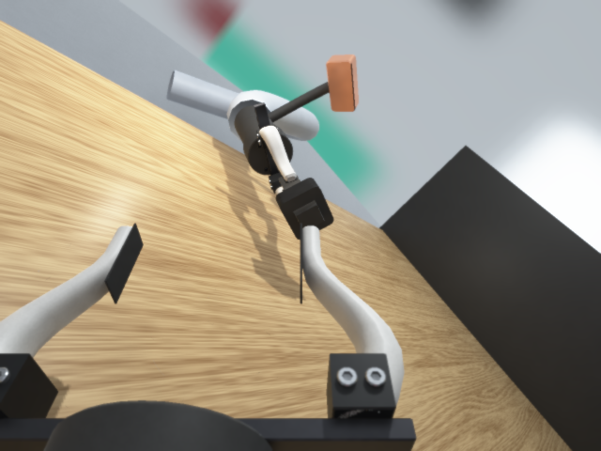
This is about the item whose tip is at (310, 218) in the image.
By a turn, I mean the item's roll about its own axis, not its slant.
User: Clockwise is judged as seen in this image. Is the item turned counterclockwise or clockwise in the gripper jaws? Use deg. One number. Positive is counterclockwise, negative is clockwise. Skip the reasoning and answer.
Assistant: 12
